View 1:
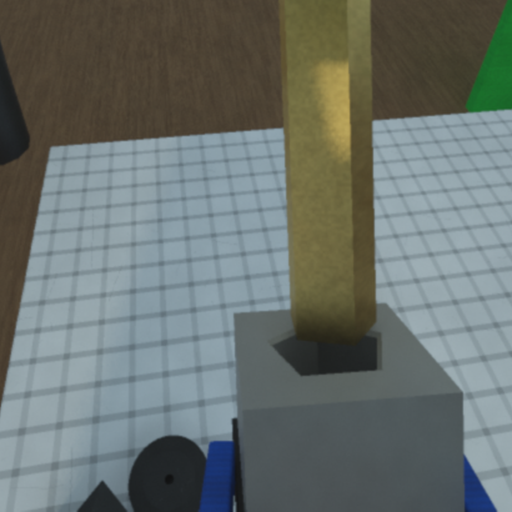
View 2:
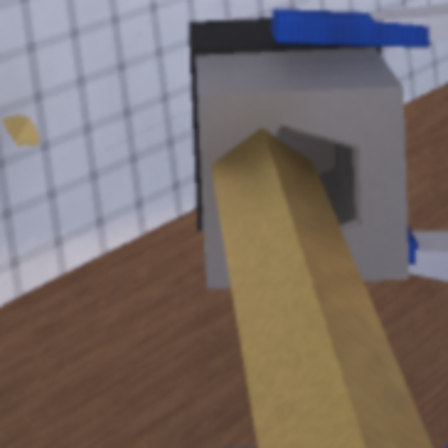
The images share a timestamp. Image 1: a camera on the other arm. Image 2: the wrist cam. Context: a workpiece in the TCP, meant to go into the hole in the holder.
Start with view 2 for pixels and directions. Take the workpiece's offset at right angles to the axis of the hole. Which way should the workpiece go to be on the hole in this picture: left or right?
right
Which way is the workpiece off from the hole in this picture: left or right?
left
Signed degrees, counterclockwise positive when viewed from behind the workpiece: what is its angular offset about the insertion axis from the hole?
-20.3
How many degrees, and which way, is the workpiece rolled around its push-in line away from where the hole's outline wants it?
20.3° clockwise.
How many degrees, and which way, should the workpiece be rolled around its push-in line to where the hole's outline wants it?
20.3° counterclockwise.
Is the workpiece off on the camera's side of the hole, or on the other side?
the camera's side
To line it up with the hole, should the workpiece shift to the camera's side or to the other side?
the other side
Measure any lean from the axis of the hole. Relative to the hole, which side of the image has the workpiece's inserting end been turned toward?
Left
